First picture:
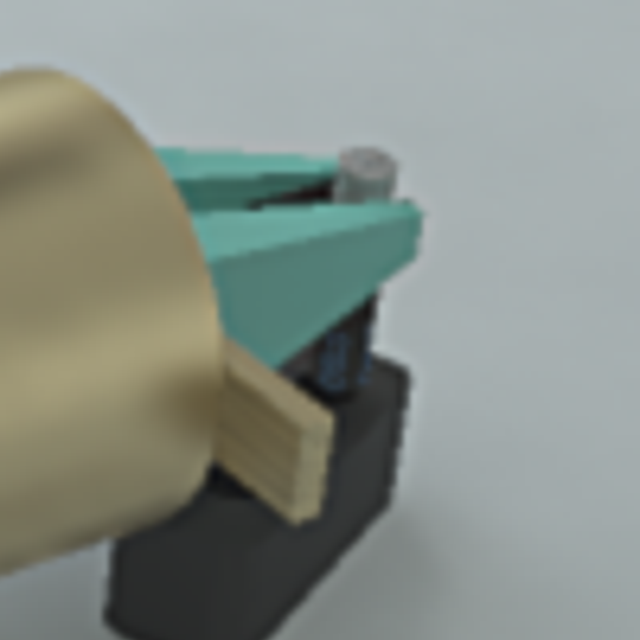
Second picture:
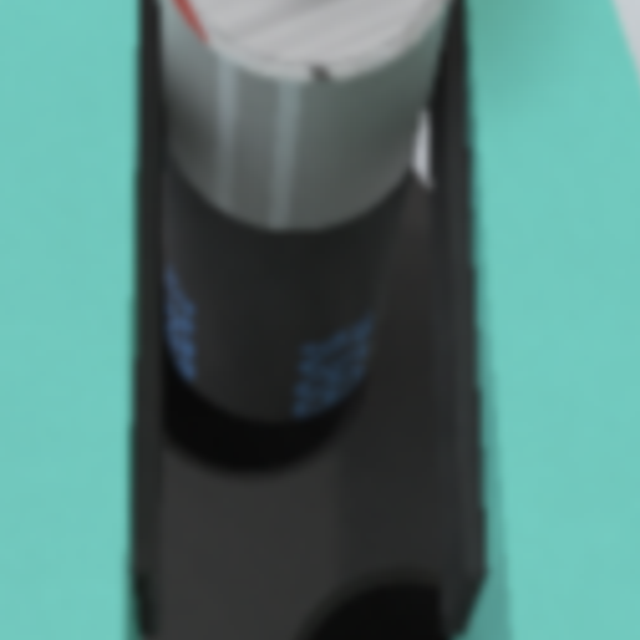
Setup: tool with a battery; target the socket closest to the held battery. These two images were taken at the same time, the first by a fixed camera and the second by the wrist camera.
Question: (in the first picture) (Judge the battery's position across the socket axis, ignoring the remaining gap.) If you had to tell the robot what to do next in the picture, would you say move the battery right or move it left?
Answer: I'd say move it left.
